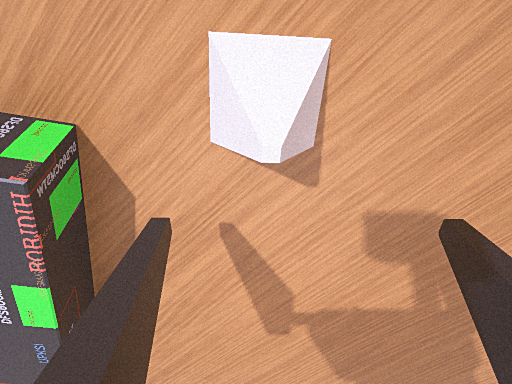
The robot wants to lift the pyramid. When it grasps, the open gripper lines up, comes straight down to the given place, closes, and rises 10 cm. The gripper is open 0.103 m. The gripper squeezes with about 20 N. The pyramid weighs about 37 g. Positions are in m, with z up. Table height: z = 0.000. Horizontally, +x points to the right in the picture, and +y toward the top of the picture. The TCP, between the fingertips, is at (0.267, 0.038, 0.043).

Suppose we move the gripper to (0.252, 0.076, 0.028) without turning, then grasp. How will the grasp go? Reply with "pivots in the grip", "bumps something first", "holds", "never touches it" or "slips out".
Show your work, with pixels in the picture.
Open fingertips: (119, 113) and (412, 115)
Their height above the table: 0.028 m
Way in: clear.
The fingers overlap it by 0.021 m from their tips.
Width at the pads: 0.023 m
Once gripped, the pads press on it about 25° from head-on.
Weight: about 37 g
Center of mass: (267, 108), 0.004 m horizontally from the middle of where it's gripped
The pads can hold that.
Answer: holds

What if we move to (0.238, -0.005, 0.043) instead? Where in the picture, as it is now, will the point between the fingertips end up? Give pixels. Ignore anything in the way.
(234, 297)

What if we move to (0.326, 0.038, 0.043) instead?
(461, 224)
